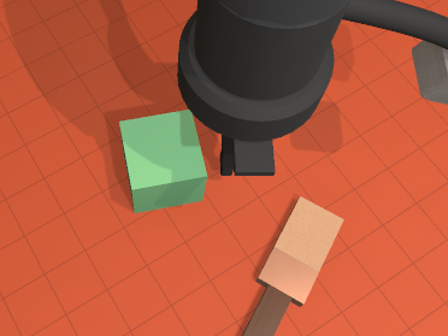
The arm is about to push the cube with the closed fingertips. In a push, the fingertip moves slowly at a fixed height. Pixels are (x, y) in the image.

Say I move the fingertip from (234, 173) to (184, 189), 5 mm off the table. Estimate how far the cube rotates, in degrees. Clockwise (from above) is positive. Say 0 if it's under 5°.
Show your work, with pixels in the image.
In the image, it goes mostly left.
The center of mass is at (162, 162). Projected to the push's height, it's at (162, 173).
The push's line passes below the center of mass.
Pushing left, below the center of mass, turns it clockwise.
Answer: 17
